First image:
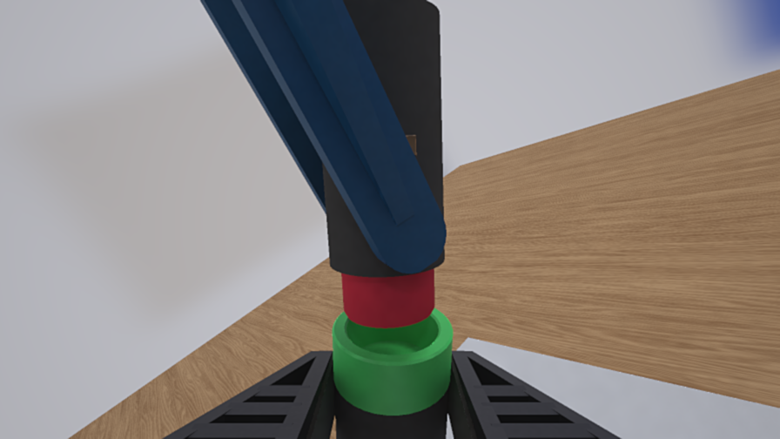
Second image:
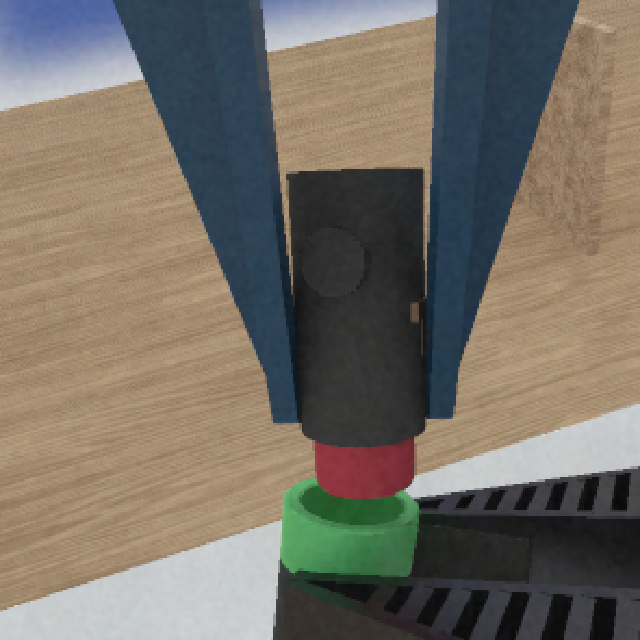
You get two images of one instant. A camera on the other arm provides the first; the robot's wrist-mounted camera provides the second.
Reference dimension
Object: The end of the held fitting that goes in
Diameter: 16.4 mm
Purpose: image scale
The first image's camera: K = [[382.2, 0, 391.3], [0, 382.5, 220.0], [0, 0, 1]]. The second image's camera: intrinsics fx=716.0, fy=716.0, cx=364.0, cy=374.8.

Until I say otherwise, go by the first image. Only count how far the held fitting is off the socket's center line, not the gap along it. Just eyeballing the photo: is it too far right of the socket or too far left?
It's too far left.

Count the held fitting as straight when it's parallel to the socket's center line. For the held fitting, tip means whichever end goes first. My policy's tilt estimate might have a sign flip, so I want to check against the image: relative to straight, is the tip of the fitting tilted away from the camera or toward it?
The tip is tilted toward the camera.

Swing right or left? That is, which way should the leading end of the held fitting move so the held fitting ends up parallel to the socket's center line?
left

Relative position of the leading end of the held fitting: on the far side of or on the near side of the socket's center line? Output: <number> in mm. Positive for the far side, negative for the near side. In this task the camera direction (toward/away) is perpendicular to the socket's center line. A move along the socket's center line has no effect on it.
-2

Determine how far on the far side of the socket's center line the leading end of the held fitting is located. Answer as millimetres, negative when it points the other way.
-2
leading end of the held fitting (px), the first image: [389, 309]
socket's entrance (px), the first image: [392, 325]
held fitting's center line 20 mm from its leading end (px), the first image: [384, 198]
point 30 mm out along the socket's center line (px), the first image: [394, 167]
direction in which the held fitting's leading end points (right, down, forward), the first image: [0.04, 0.99, 0.17]
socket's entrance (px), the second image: [352, 500]
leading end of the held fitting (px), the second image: [365, 479]
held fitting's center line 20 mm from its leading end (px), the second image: [361, 361]
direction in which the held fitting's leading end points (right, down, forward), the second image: [0.03, 0.97, 0.25]
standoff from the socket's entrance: 5 mm
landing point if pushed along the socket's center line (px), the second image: [362, 505]
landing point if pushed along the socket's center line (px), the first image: [389, 331]

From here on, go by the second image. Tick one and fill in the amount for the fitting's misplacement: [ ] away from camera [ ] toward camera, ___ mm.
Toward camera, 1 mm

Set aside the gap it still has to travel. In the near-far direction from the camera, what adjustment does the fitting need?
Move it farther from the camera.

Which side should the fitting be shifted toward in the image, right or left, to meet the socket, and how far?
Left, 2 mm

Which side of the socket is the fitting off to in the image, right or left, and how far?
Right, 2 mm
